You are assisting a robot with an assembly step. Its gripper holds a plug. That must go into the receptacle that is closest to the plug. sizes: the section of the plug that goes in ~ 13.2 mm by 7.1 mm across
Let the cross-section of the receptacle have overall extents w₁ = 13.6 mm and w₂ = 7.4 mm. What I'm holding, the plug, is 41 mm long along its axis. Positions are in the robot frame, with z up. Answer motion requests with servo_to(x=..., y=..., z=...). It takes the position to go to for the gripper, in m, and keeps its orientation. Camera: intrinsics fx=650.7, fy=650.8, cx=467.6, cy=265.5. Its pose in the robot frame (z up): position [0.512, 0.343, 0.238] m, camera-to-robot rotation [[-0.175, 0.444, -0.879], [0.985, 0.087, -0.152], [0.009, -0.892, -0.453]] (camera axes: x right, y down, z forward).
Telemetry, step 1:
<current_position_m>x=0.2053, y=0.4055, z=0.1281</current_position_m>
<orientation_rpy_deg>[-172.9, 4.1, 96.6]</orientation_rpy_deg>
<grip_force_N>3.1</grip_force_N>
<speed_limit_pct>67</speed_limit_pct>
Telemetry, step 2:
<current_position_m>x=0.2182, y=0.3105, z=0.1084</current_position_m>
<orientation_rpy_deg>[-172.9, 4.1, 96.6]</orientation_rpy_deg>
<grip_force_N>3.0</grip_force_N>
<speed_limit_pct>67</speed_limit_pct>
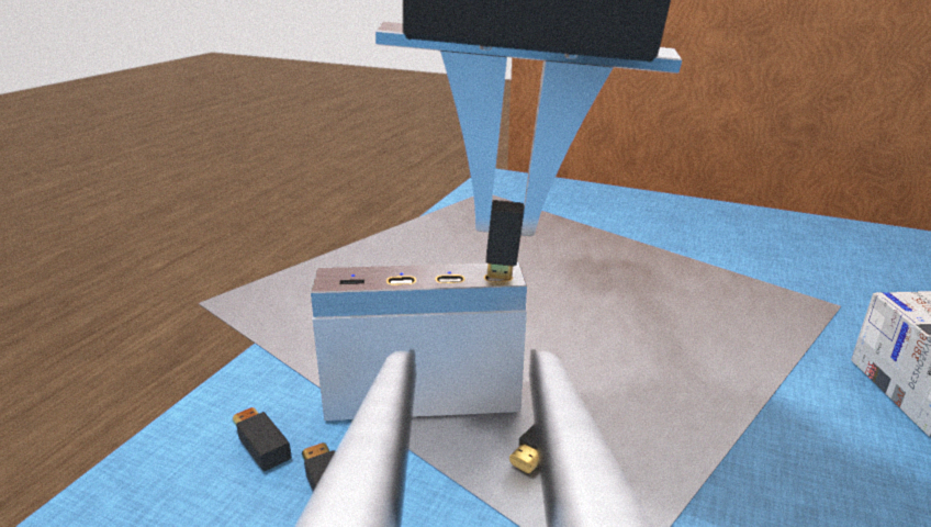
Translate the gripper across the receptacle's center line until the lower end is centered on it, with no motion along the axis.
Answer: servo_to(x=0.2192, y=0.3101, z=0.1084)
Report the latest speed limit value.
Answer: 67%
